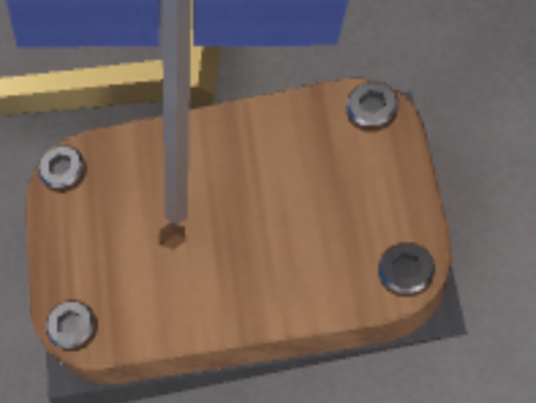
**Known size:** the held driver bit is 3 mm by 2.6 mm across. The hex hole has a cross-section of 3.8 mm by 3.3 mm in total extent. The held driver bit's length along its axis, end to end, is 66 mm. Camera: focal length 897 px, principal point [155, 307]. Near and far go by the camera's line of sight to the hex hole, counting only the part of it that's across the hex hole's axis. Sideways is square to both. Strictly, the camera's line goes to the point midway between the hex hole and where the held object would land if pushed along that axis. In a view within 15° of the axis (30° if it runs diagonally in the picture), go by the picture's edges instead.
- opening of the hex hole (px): [172, 235]
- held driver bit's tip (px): [176, 214]
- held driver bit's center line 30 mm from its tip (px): [176, 19]
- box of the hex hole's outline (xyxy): [158, 222, 185, 249]
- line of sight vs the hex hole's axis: 27°
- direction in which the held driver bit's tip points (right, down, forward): [0.02, 0.49, 0.87]
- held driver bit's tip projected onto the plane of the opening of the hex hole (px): [179, 220]
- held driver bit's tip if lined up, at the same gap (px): [169, 229]

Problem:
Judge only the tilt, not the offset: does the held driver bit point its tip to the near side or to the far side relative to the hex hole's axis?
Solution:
near side

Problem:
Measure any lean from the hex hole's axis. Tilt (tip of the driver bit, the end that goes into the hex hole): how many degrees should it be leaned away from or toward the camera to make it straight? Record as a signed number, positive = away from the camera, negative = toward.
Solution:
4°

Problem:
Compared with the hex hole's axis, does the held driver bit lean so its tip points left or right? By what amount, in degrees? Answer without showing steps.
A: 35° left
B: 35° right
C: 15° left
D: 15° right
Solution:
C

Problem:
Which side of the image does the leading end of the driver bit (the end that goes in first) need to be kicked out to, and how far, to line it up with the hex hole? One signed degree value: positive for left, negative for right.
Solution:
-15°

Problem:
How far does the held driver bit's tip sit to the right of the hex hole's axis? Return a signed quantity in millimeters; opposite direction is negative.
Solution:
1.6

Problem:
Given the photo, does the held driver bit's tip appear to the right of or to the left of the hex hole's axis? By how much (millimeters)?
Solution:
right, 1.6 mm

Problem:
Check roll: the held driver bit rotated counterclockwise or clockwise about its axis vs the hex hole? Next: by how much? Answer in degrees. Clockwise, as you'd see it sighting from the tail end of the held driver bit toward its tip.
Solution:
Unclear from this view: probably between 12° clockwise and 17° counterclockwise. A closer look or another angle would help.

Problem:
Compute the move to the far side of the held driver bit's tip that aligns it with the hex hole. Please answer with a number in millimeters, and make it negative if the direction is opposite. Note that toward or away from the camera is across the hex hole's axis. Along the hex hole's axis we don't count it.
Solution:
-1.4
